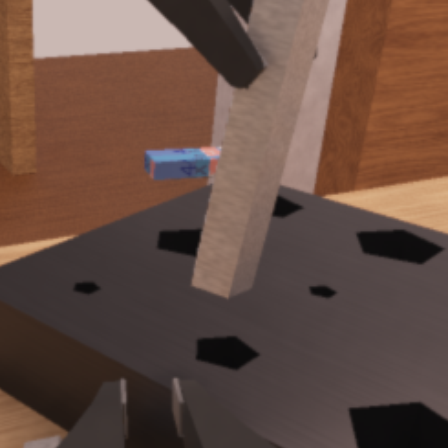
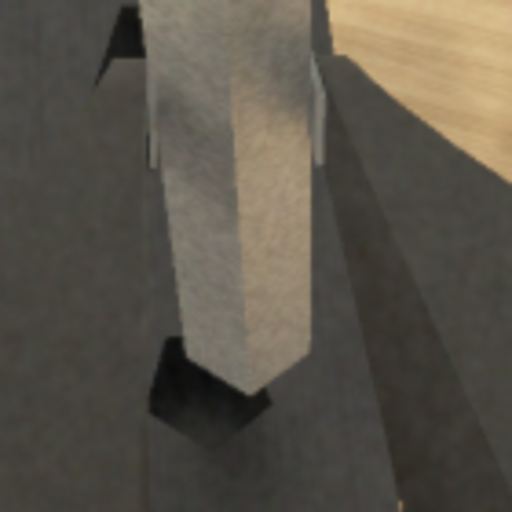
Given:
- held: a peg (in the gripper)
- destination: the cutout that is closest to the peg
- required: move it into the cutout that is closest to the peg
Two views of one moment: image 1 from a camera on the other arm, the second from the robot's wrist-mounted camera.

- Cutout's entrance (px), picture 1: (225, 351)
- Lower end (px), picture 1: (219, 281)
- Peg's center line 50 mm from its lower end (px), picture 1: (264, 94)
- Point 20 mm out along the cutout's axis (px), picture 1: (232, 289)
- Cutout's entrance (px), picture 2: (207, 387)
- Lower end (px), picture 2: (247, 335)
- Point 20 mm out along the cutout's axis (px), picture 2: (209, 337)
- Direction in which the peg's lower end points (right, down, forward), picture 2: [0.10, 0.63, 0.77]
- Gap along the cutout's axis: 23.6 mm
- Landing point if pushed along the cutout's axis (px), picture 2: (241, 394)
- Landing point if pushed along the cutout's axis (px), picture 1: (210, 356)
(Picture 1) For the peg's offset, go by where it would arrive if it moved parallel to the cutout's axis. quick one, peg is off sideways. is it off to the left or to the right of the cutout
to the left
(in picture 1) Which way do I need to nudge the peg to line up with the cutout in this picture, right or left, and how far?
Right, 3.9 mm
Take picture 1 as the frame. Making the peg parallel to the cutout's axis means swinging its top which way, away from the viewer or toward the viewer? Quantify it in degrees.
0 degrees
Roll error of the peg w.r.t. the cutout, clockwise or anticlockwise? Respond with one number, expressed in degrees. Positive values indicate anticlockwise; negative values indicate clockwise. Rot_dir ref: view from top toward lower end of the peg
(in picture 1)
-2
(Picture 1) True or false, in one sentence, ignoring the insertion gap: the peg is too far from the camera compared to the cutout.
False, it is not too far from the camera.
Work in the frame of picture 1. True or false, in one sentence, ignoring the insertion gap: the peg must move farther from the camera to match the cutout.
True, it must move farther from the camera.
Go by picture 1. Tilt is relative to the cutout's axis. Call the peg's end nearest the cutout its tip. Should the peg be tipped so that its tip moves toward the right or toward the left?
Its tip should move toward the right.
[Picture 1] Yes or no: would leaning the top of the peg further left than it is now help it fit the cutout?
yes
